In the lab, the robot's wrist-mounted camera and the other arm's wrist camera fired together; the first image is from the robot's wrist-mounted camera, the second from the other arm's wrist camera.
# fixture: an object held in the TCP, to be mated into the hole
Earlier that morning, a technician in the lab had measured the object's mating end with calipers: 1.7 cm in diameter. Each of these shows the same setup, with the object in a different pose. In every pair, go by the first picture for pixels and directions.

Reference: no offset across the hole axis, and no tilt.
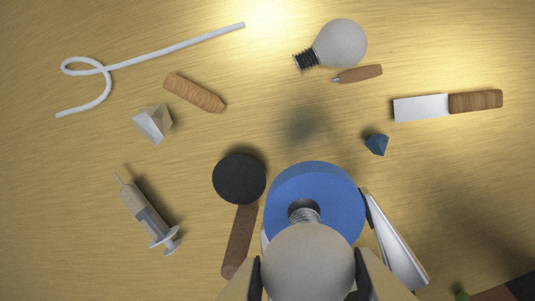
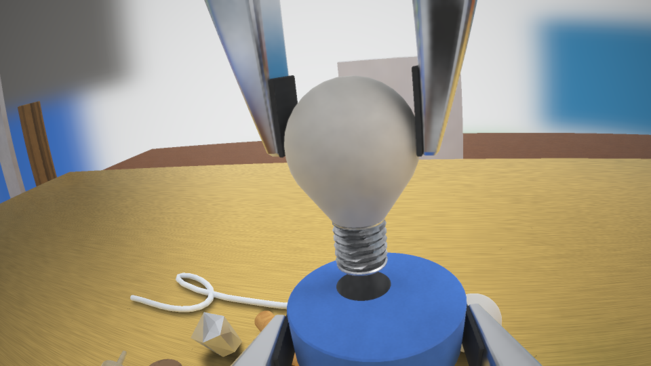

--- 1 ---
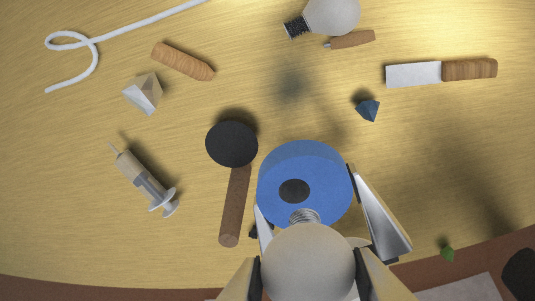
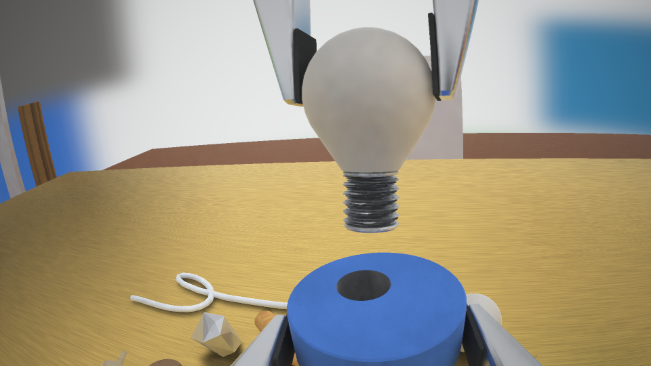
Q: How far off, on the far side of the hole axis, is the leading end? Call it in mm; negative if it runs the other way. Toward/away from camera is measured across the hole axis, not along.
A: +2.0
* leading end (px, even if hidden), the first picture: [304, 220]
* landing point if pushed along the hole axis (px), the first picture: [302, 193]
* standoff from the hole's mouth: 23.0 mm
